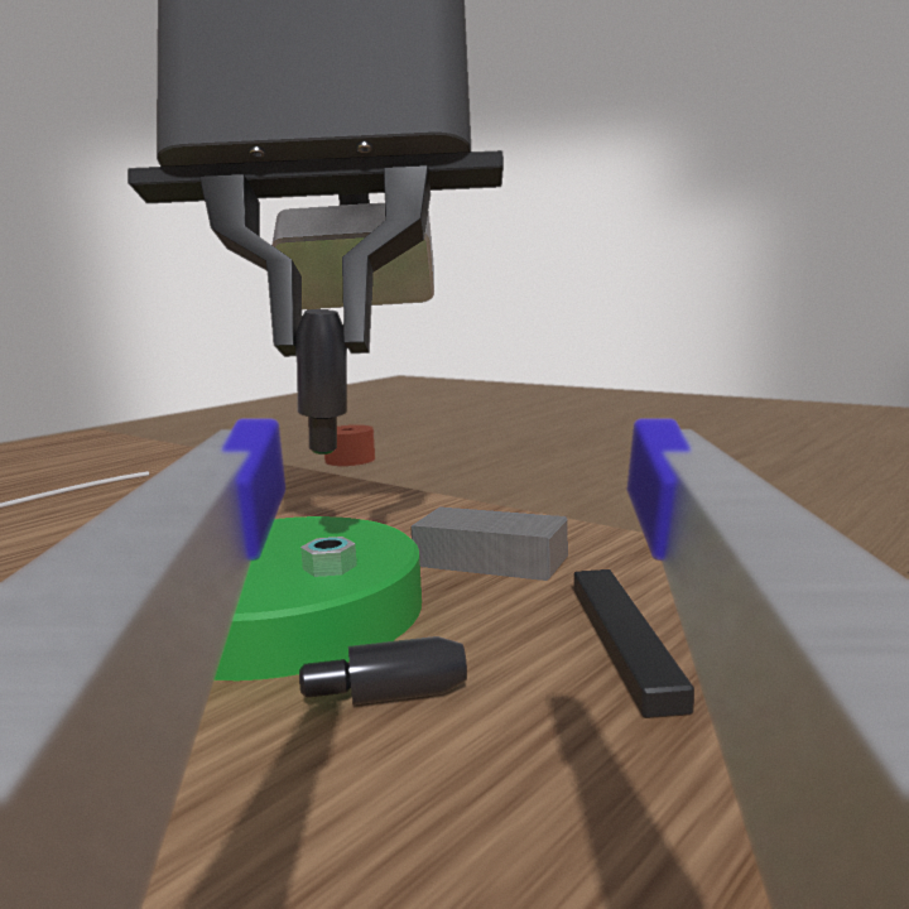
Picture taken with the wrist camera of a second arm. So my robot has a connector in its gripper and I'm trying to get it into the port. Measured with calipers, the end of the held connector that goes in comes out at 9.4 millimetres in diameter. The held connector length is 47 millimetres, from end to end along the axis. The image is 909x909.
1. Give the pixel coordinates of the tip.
(322, 451)
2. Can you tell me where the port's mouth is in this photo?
(328, 544)
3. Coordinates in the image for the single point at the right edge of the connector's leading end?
(332, 451)
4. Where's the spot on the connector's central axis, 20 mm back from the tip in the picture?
(322, 393)
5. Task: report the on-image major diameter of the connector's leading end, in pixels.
20
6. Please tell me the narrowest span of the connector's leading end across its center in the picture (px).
6
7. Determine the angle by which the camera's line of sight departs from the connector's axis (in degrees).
72
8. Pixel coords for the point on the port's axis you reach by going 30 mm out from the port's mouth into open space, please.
(321, 458)
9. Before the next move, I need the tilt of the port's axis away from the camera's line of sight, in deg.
72
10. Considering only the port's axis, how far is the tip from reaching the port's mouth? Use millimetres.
32 mm
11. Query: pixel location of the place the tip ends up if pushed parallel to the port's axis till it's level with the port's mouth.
(330, 542)
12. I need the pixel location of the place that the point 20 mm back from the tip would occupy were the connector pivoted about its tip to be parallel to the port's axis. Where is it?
(318, 392)
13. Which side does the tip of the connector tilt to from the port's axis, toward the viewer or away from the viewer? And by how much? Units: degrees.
7° away
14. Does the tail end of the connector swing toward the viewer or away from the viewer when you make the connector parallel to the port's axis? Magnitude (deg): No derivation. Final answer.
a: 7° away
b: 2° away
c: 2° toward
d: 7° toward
a
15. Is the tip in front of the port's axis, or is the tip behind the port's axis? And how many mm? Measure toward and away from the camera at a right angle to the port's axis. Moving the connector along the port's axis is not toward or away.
1 mm behind
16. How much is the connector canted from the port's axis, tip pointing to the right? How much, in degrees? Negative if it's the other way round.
-4
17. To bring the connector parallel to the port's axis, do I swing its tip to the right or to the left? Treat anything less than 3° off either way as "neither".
Right
